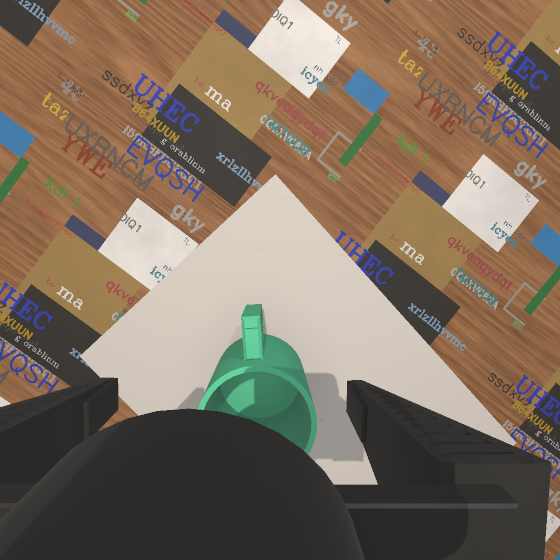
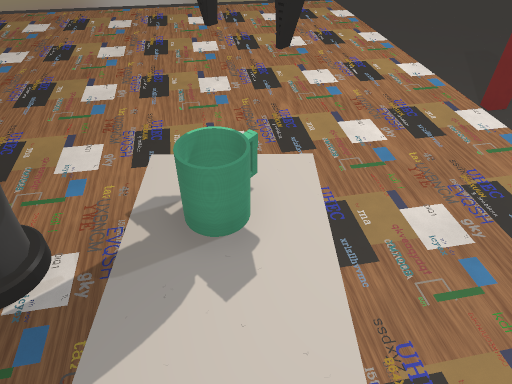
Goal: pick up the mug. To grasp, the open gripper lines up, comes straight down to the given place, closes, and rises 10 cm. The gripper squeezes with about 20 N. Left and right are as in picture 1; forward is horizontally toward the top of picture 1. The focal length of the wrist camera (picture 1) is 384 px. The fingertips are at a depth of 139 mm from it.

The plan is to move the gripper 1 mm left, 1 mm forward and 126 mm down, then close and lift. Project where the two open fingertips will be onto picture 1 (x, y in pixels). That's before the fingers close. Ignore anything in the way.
(189, 323) and (308, 325)

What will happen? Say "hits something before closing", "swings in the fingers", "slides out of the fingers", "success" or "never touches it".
success
